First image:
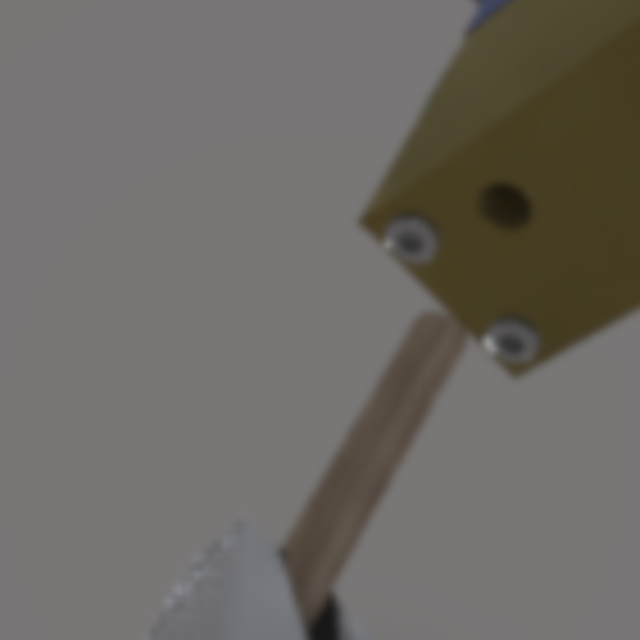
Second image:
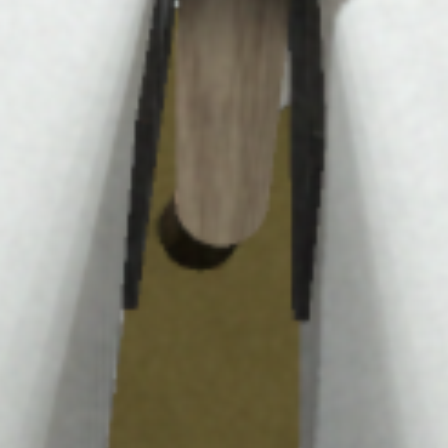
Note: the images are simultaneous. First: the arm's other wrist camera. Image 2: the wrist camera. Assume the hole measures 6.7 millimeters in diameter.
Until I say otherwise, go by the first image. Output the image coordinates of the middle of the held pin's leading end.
(440, 332)
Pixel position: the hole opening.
(504, 207)
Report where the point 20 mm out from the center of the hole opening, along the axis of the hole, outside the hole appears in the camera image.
(454, 309)
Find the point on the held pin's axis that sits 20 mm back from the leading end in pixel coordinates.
(364, 466)
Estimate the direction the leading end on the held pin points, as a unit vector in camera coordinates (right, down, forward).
[0.43, -0.72, 0.54]
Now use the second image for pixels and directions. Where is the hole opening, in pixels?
(200, 227)
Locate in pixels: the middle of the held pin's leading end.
(221, 200)
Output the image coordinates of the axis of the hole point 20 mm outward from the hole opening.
(204, 184)
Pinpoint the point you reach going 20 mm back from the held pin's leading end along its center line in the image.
(228, 99)
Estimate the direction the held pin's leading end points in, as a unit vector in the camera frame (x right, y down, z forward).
[-0.08, 0.47, 0.88]
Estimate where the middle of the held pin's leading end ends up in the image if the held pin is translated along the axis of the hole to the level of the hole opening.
(213, 257)
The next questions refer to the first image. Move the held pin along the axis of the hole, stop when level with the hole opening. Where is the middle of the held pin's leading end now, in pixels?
(510, 191)
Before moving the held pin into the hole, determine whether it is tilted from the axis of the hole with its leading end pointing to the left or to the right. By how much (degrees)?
3° right
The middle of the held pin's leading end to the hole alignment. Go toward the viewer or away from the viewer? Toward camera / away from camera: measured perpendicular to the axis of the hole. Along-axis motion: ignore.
Away
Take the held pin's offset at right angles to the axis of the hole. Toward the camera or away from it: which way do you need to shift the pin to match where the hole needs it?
Away
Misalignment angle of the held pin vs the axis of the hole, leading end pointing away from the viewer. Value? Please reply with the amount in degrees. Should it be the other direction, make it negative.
-8
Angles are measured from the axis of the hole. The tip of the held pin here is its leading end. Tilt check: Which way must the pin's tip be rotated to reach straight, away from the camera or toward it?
The tip must be rotated 8° away from the camera.
